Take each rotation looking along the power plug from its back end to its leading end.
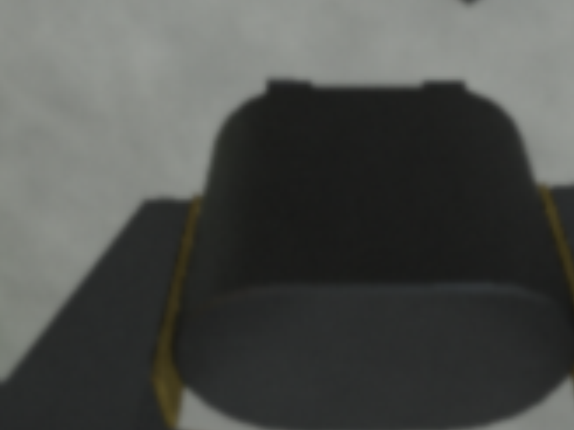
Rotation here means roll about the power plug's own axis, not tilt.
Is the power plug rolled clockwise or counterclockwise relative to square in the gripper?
Clockwise
